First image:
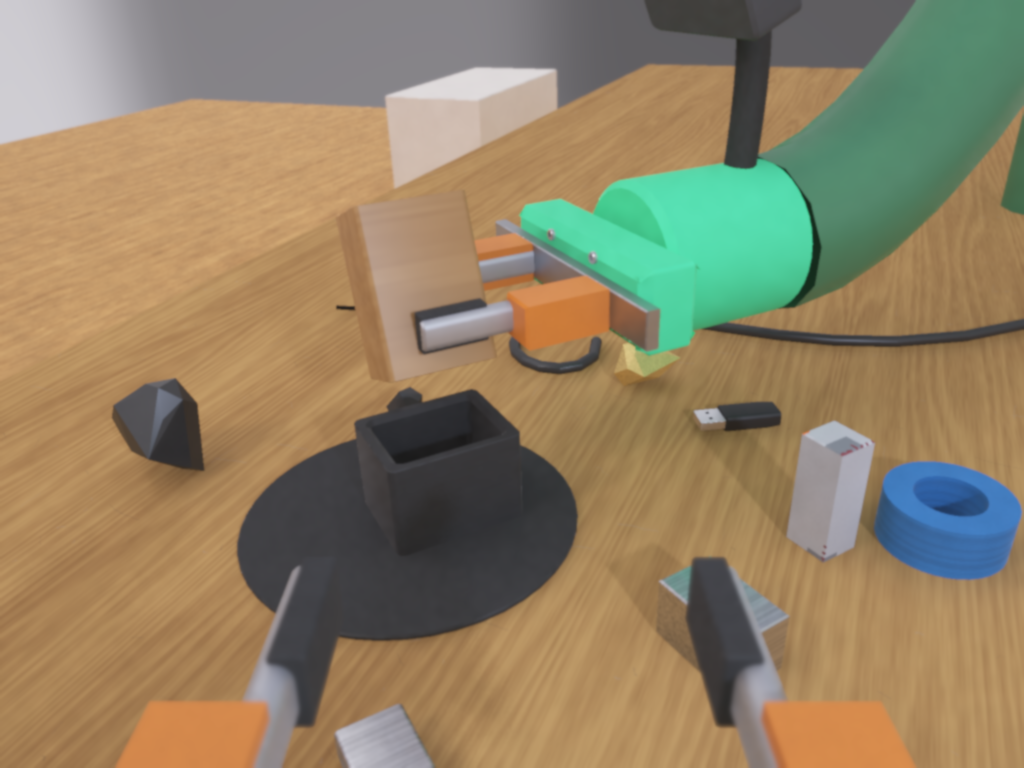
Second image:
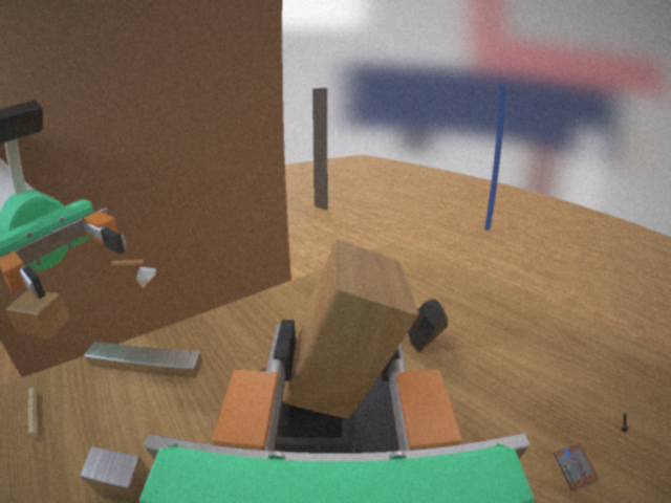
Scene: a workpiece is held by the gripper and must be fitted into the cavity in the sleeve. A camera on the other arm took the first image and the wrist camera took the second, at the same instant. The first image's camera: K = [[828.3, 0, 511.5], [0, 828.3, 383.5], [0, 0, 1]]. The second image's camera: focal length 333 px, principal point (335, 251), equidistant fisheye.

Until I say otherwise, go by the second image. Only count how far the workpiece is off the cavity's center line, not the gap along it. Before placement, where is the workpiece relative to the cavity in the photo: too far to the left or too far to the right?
It's too far to the right.
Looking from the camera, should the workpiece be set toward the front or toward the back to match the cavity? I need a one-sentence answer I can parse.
It should be set toward the back.
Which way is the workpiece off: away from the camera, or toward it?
toward
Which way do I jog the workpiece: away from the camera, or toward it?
away
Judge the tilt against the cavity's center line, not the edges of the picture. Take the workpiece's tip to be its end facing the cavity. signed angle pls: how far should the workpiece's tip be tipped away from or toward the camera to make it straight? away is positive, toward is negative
-2°
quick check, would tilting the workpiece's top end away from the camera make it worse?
no
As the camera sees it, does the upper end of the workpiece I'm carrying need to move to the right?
No
